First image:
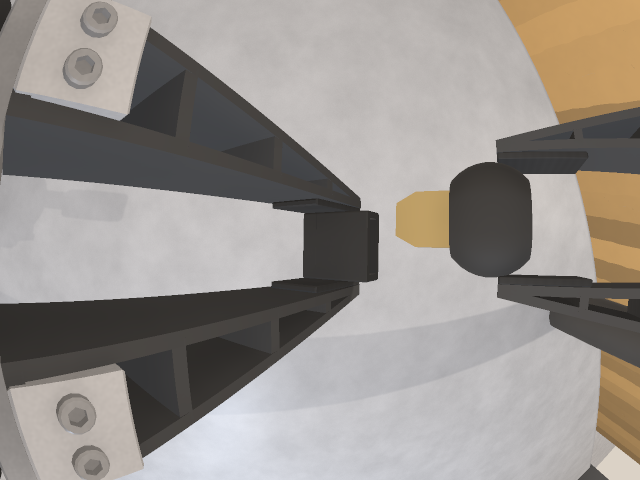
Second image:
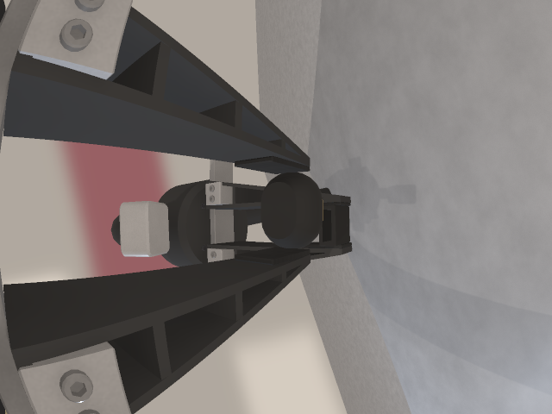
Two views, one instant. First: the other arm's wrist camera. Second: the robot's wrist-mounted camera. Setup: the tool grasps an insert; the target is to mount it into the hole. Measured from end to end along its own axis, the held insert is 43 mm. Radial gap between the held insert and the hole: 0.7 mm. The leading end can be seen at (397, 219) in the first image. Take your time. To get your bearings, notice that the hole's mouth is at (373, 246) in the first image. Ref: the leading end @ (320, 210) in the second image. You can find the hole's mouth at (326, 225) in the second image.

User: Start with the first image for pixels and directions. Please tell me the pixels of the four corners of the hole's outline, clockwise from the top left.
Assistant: (370, 217), (376, 219), (376, 273), (369, 275)

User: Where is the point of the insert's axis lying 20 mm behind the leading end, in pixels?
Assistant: (457, 219)

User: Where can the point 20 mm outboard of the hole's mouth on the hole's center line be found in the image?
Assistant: (431, 247)

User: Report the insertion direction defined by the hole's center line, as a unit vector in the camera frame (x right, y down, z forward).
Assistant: [-0.84, 0.00, 0.54]

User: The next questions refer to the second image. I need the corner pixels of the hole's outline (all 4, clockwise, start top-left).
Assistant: (321, 209), (330, 209), (331, 242), (322, 242)

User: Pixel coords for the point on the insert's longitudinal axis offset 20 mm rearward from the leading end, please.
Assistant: (303, 210)

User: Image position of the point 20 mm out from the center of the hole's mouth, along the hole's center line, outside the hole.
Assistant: (311, 227)

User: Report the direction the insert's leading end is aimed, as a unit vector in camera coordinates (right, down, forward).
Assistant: [0.56, 0.01, 0.83]

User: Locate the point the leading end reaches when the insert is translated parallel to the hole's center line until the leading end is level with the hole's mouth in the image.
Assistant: (327, 210)

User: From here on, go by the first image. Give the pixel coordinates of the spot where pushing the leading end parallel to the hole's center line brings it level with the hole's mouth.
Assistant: (374, 220)

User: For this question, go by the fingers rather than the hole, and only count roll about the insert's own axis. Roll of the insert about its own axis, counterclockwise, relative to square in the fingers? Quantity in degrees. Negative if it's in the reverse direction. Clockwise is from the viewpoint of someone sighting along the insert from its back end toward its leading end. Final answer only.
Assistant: 0

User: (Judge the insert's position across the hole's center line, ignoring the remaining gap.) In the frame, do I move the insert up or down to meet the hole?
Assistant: down

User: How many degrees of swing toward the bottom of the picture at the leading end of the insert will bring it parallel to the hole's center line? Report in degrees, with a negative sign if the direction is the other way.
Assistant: 1

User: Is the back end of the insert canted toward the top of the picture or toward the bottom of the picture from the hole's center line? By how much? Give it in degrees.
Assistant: 1 deg down
